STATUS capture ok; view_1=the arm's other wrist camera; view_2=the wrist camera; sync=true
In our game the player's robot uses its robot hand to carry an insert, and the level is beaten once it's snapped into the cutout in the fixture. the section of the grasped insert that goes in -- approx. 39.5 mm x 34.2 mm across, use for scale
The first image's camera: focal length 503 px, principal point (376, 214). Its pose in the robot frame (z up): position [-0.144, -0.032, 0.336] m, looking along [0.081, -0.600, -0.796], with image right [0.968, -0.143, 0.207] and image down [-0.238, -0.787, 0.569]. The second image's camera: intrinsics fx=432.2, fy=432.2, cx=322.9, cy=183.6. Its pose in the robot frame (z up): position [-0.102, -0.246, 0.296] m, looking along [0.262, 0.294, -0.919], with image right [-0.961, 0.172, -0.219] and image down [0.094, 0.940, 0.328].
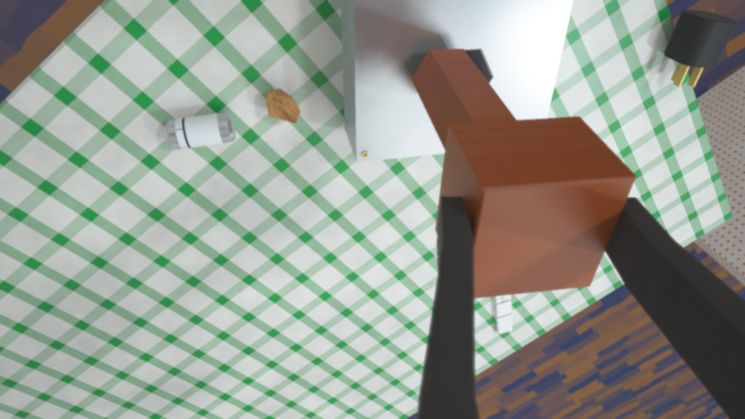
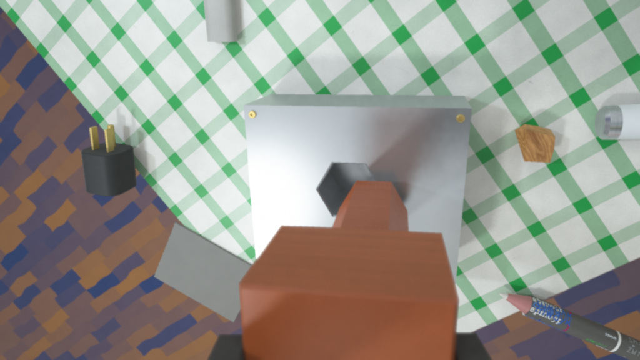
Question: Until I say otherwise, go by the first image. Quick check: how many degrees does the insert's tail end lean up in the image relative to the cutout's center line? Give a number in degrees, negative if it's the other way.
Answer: -4
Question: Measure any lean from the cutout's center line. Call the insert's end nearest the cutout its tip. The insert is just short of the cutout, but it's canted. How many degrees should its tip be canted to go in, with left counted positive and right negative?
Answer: +3°
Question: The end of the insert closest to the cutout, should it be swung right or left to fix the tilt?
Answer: It should be swung left.
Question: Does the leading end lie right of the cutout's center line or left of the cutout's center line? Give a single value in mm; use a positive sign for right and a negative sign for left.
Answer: -16.3
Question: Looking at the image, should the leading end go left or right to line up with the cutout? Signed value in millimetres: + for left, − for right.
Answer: -16.3
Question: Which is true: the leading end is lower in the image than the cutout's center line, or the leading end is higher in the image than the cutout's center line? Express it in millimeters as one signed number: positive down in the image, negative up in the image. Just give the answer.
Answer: -6.3
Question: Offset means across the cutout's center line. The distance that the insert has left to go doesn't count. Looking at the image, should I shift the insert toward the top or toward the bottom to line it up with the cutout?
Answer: Shift it toward the bottom of the image.
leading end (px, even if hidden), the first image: (443, 76)
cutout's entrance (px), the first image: (462, 78)
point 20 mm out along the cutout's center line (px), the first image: (473, 90)
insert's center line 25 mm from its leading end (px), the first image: (454, 95)
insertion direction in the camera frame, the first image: [-0.21, -0.57, 0.80]
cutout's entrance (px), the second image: (348, 191)
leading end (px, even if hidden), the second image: (373, 208)
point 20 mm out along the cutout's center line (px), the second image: (343, 203)
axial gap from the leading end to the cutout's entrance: 10.5 mm
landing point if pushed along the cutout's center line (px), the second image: (375, 202)
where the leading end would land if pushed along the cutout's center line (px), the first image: (437, 70)
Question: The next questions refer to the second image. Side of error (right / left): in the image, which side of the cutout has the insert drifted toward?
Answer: Right
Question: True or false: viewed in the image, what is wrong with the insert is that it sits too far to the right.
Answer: True
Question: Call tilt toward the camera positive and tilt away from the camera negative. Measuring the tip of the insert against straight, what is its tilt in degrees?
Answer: -5°
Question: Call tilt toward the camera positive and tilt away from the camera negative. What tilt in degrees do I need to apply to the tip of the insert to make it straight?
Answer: +5°
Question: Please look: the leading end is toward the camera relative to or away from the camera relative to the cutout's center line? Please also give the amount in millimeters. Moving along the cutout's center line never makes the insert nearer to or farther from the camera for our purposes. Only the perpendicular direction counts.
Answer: 0.5 mm away
